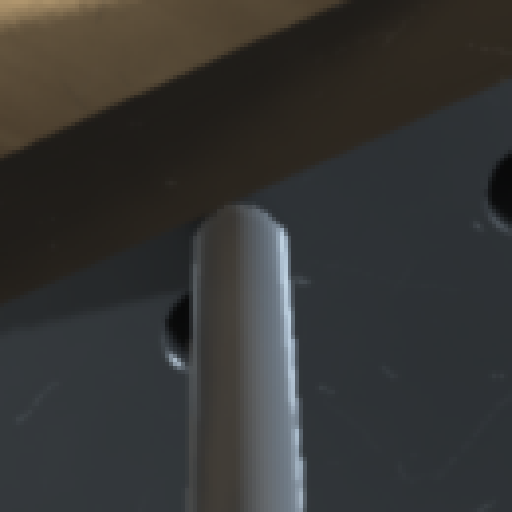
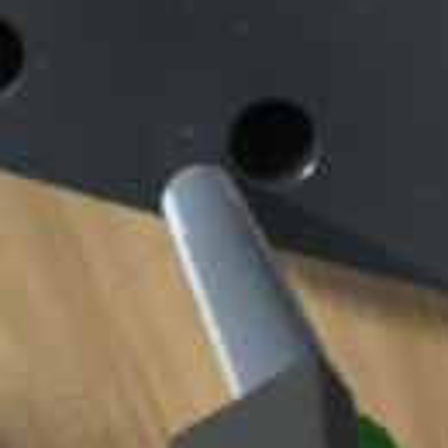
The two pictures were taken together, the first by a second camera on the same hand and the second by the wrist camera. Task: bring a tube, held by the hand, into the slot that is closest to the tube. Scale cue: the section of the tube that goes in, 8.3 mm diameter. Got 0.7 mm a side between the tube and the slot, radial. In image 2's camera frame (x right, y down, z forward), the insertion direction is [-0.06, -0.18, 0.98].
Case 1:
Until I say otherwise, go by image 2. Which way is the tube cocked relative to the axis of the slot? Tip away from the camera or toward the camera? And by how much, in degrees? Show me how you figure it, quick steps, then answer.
Tip at (200, 198)
30 mm back along its center line: (250, 308)
If it were straight, that would be at (207, 306)
The difference has a component of 10.0 px away from the camera
At about 10.36 px/mm, that's 10.0 / 10.36 = 1.0 mm
Its rear end leans asin(1.0 / 30) = 2° that way, so its tip points toward the camera
=> 2° toward
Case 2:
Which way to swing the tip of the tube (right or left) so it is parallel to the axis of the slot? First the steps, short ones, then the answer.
Tip at (200, 198)
30 mm back along its center line: (250, 308)
If it were straight, that would be at (207, 306)
The difference has a component of 41.8 px right
At about 11.36 px/mm, that's 41.8 / 11.36 = 3.7 mm
Its rear end leans asin(3.7 / 30) = 7° that way, so its tip points left
=> right
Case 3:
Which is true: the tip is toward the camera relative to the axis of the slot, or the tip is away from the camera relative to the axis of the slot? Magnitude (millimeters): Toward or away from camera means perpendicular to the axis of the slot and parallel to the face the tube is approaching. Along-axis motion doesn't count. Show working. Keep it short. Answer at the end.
Image 2: tip at (200, 198), slot at (274, 143)
Image 1: tip at (240, 240), slot at (215, 331)
Let g be the gap along the axis, d the offset away from image 2's camera, and s the offset to the right in image 2
s ≈ -8.9 mm
In image 2 it looks 3.8 mm out along the axis: 0.29 g + 0.95 d + 0.1 s = 3.8
In image 1 it looks -7.6 mm out along the axis: 0.52 g - 0.66 d + 0.55 s = -7.6
Solving: g = 0.8 mm, d = 4.7 mm
=> 4.7 mm away
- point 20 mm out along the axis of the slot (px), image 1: (240, 453)
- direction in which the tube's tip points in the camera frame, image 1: [0.03, -0.50, 0.87]
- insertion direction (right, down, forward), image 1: [-0.08, -0.43, 0.90]
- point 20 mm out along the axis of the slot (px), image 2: (289, 202)
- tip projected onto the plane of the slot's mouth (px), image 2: (200, 196)
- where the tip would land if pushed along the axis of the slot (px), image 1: (239, 237)
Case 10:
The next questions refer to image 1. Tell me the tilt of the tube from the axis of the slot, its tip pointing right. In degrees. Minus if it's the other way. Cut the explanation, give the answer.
+7
